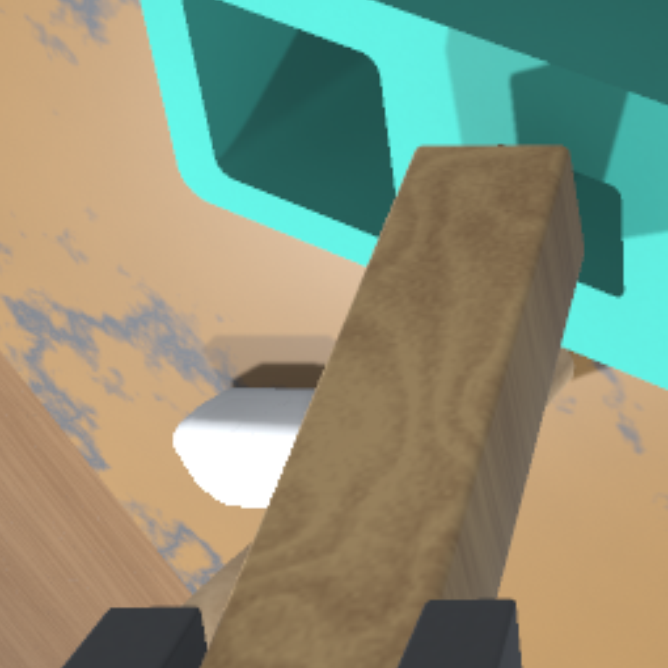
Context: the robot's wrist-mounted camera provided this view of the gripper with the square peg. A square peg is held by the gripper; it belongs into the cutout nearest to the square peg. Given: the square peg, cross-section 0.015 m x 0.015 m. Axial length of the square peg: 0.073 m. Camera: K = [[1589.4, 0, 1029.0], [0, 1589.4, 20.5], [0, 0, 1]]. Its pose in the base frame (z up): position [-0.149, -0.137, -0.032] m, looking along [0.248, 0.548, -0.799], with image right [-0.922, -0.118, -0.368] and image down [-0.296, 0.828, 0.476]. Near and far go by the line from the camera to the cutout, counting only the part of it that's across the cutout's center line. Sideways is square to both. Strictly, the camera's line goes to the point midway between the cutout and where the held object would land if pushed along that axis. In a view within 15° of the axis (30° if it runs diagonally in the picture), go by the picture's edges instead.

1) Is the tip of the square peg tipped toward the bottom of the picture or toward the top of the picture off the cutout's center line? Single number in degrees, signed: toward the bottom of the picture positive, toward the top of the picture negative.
-20.2
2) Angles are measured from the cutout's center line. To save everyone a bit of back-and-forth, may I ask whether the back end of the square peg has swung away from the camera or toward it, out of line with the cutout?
Toward
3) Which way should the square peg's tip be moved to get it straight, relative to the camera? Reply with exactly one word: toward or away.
toward
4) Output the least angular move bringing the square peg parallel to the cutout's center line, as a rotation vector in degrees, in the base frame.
[0, 25, 0]
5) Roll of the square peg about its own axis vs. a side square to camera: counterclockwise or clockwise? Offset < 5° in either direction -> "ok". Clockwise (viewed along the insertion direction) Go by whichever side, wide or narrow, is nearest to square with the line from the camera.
counterclockwise
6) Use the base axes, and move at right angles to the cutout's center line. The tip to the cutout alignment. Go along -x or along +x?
-x
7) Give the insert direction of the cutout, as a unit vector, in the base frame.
[0.00, 0.00, -1.00]
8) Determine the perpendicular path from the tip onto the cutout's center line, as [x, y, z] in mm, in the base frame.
[-3.3, 4.8, 0.0]
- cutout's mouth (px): (559, 221)
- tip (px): (502, 201)
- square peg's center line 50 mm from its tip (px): (359, 636)
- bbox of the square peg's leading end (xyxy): [413, 142, 586, 257]
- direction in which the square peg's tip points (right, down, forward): [-0.06, -0.56, 0.83]
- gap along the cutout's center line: 4.6 mm
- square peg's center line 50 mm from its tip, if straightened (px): (85, 574)
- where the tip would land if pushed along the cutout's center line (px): (530, 175)
